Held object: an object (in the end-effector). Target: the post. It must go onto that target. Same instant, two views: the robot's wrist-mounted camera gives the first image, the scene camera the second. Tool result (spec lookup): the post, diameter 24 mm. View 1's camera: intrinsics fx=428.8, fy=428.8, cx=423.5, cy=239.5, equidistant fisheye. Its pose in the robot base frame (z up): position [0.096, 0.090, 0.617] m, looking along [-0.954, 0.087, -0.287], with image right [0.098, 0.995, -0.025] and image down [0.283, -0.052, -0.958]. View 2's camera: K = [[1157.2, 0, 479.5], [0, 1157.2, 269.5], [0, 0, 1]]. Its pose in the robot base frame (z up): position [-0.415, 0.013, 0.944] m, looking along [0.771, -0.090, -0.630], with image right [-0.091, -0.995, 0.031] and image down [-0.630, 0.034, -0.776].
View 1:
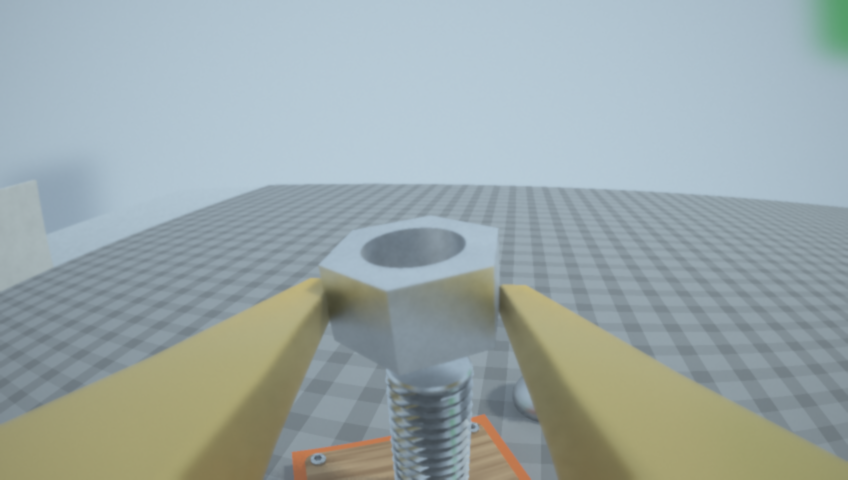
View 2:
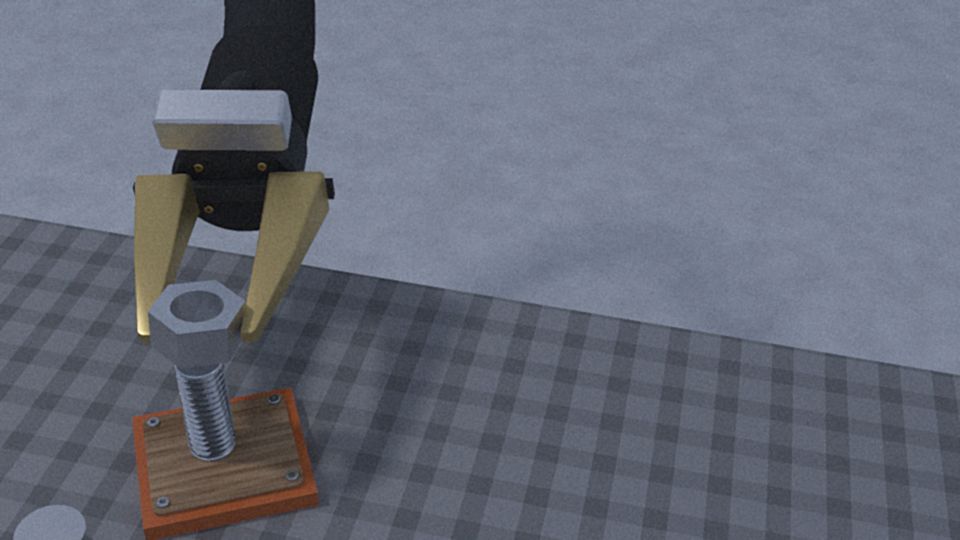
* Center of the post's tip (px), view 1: x=429, y=363
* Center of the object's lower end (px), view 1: x=420, y=320
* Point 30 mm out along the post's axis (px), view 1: x=426, y=257
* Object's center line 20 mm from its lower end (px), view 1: x=413, y=247
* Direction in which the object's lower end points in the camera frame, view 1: [0.09, 0.93, 0.36]
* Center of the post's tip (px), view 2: x=198, y=360
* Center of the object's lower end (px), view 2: x=199, y=340
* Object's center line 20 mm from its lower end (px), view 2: x=197, y=306
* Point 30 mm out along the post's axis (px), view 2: x=190, y=313
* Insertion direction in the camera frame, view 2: [-0.03, 0.78, 0.63]
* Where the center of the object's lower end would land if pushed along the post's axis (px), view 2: x=202, y=360
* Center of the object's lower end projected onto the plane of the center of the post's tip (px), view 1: x=422, y=364
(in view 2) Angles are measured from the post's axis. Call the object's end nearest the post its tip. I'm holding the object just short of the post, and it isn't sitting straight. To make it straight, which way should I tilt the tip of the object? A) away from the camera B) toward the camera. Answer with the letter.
A
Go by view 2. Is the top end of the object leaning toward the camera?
No
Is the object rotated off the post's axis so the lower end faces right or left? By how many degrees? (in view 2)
Left, 5°
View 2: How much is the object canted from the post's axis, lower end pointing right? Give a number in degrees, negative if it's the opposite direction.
-5
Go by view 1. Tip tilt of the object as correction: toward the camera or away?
As correction, the tip should be tilted 4° toward the camera.
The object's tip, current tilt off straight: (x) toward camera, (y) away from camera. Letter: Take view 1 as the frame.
y
